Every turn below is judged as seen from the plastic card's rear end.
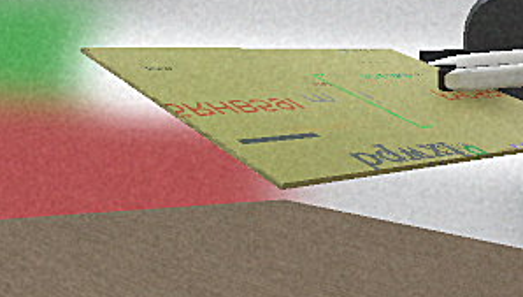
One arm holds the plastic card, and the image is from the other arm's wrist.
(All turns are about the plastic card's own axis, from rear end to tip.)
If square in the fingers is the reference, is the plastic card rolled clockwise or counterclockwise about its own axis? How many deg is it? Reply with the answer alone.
counterclockwise, 19.1°
